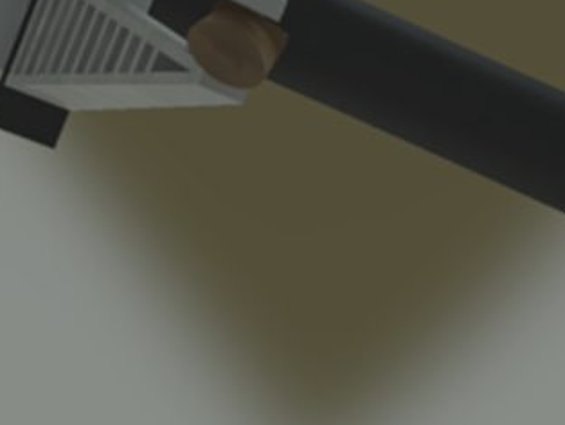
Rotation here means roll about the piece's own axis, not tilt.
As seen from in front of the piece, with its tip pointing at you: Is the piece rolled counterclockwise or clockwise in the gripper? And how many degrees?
10° clockwise
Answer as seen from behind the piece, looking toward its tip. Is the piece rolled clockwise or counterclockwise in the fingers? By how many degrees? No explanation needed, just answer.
10° counterclockwise
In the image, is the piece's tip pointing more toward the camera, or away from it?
toward
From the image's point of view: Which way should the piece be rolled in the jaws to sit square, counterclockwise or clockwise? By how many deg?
10° counterclockwise
